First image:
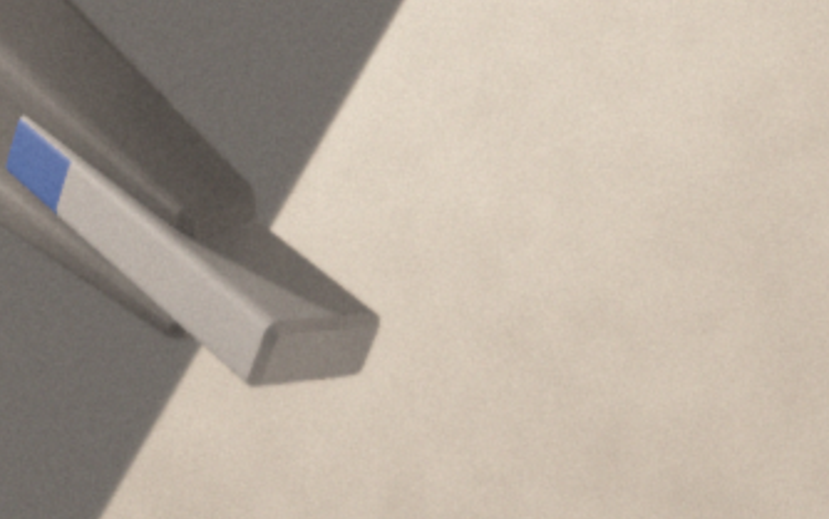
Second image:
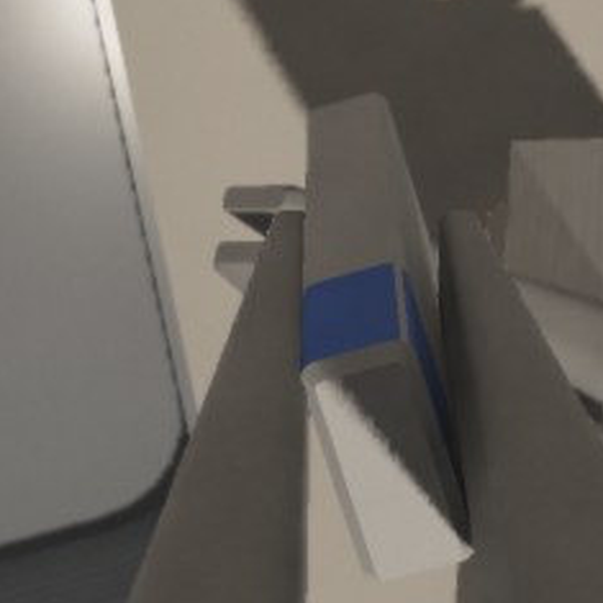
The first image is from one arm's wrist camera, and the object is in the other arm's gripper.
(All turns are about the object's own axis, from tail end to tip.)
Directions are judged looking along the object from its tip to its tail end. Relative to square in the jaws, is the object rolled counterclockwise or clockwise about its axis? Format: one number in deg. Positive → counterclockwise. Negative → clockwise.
-17

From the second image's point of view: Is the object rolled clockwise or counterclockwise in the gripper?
Counterclockwise

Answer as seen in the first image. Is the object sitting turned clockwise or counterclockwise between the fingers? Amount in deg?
Clockwise, 17°
